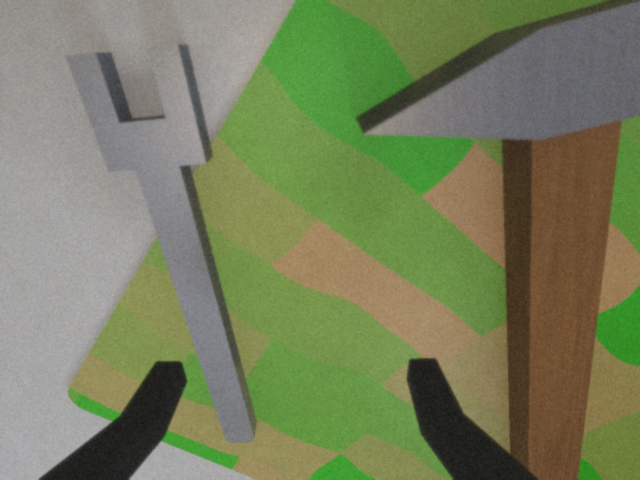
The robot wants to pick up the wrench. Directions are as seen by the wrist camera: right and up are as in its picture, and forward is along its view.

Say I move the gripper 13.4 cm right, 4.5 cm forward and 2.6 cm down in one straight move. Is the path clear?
No

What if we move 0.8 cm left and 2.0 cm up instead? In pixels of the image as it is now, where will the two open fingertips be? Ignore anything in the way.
(158, 309) and (381, 306)

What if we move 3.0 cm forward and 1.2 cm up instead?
(213, 315) and (389, 312)
